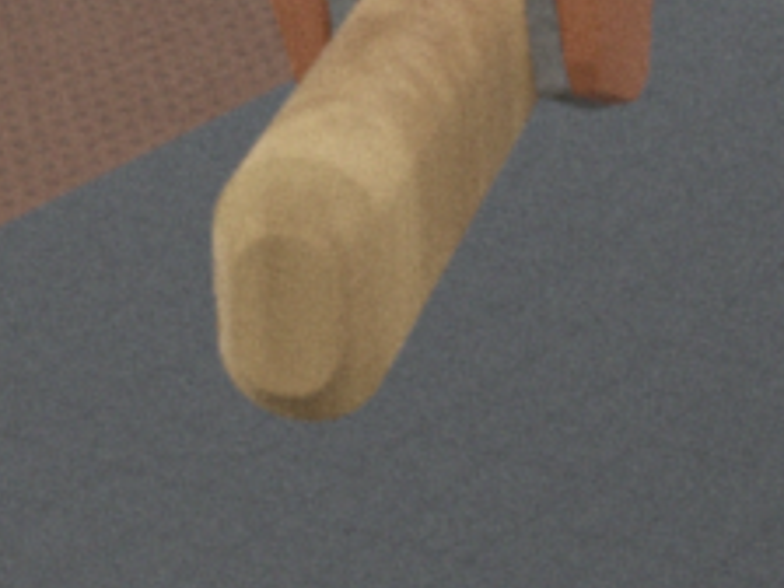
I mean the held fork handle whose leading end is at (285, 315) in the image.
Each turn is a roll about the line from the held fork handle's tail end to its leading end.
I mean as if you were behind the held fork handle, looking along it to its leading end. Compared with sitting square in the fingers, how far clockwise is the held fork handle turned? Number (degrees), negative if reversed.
-12
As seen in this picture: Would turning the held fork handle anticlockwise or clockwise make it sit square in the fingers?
Anticlockwise
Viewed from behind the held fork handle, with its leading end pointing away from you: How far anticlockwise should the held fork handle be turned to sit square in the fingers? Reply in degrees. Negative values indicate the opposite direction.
-12
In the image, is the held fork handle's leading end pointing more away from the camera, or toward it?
Toward
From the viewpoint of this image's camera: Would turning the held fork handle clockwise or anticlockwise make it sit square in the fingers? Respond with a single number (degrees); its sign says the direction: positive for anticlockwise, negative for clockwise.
+12
